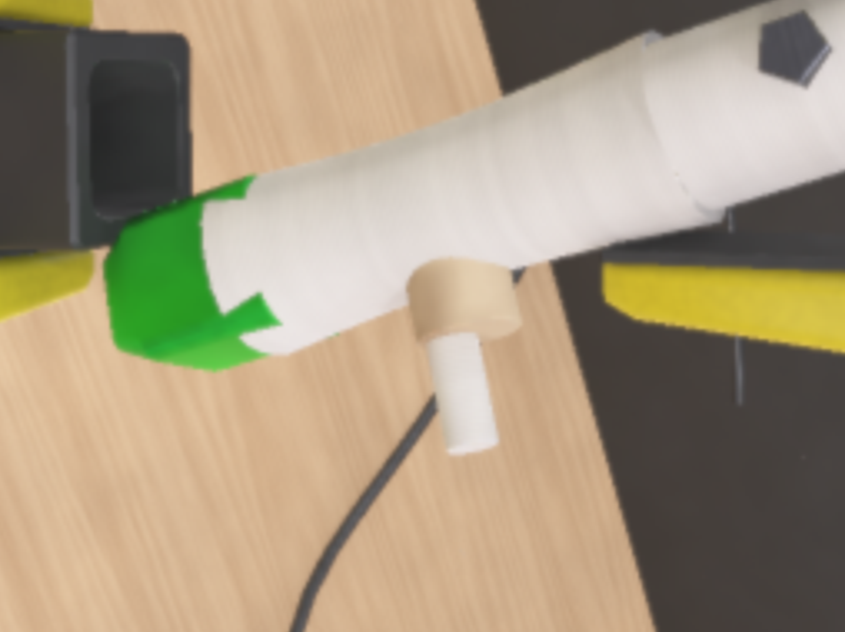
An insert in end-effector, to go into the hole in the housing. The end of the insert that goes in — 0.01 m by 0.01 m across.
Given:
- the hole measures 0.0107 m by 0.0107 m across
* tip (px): (136, 308)
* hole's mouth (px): (137, 137)
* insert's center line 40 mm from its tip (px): (683, 127)
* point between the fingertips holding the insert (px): (607, 112)
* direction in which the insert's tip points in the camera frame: [-0.87, 0.30, 0.39]
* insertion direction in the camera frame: [-0.90, -0.01, 0.44]
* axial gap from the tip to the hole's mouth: 1.3 mm
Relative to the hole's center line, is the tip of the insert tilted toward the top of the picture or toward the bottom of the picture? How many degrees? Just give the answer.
down, 18 degrees
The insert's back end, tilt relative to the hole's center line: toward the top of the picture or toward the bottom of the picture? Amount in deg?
up, 18 degrees
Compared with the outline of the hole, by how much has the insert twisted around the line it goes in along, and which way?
Clockwise, 14°.
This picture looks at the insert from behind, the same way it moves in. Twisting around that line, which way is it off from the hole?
Clockwise.
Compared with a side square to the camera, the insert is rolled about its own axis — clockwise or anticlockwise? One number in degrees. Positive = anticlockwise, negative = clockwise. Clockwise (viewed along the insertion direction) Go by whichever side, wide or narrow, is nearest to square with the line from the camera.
-18
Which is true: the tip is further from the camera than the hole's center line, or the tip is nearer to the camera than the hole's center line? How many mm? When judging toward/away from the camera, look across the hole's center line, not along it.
nearer, 1.2 mm
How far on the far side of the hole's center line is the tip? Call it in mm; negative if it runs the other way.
-1.2
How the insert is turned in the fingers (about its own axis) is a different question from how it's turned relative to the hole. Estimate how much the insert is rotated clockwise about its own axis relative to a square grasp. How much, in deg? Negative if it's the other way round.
23
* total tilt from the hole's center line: 18 degrees
